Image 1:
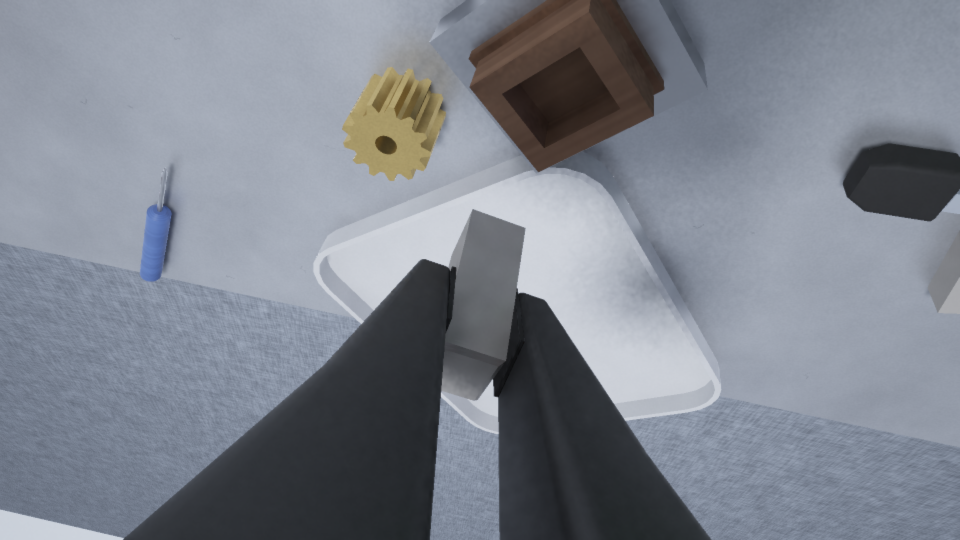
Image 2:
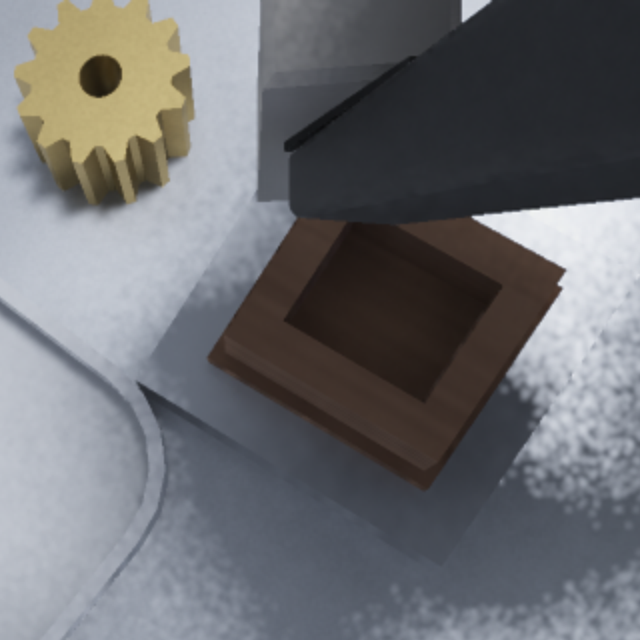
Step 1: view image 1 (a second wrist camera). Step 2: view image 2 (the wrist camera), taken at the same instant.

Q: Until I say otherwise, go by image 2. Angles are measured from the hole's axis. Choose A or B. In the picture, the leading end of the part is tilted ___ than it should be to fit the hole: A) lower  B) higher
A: B
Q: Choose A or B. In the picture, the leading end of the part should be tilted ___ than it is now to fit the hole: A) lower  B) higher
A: A
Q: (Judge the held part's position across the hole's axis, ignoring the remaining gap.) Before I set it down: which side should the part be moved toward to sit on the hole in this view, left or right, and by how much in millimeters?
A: Right, 11 millimeters
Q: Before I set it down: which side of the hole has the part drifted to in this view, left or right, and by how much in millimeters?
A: Left, 11 millimeters
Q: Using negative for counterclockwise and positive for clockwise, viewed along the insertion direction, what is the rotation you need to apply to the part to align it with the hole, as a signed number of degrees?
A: +33°
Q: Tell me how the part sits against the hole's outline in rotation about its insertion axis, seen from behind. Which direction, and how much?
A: Counterclockwise, 33 degrees
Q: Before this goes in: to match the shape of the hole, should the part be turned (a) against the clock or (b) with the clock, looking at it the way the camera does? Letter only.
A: b
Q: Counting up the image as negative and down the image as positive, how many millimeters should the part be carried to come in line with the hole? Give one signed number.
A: +8 mm
